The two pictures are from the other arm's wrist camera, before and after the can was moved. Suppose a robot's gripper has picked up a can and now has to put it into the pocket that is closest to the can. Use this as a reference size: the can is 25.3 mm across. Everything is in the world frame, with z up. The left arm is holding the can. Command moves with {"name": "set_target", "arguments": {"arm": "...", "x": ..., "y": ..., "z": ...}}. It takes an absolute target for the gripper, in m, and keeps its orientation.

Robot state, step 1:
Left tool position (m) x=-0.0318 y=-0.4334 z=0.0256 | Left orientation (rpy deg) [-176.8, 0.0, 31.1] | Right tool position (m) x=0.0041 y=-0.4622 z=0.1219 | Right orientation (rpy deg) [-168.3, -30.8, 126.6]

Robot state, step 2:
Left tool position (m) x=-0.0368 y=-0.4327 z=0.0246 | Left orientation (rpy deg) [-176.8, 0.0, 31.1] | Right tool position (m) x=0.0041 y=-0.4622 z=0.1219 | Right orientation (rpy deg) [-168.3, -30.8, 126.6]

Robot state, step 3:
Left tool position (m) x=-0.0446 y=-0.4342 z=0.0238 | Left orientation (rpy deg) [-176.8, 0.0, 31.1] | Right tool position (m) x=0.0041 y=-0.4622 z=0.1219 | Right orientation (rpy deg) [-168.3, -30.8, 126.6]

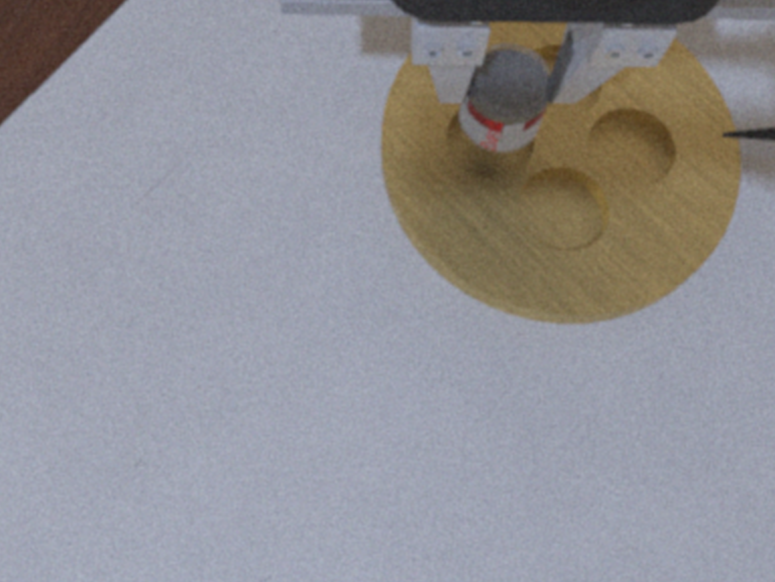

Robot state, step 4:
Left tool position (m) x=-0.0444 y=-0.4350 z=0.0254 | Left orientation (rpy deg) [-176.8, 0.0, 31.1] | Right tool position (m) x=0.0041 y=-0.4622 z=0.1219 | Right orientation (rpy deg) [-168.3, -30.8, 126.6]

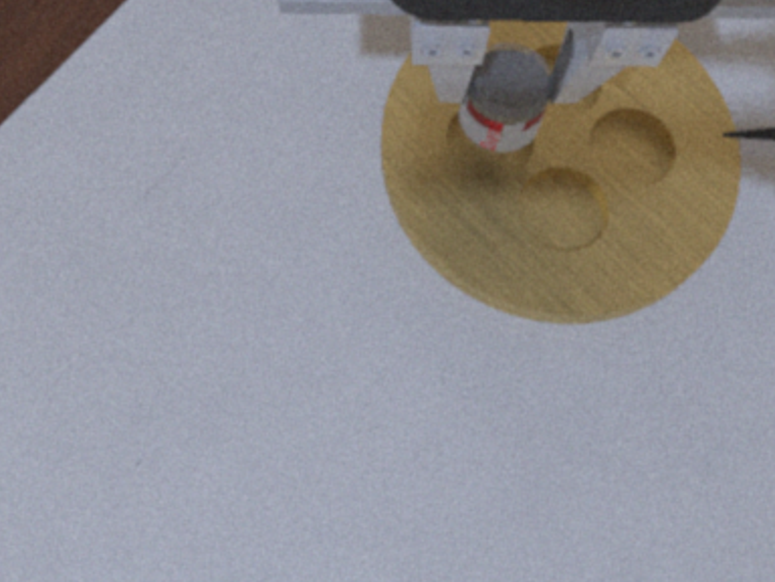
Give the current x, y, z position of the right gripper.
x=0.0041 y=-0.4622 z=0.1219
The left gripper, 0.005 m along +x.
{"name": "set_target", "arguments": {"arm": "left", "x": -0.0394, "y": -0.4350, "z": 0.0254}}
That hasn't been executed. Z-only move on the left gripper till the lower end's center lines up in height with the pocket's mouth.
{"name": "set_target", "arguments": {"arm": "left", "x": -0.0444, "y": -0.4350, "z": 0.0134}}
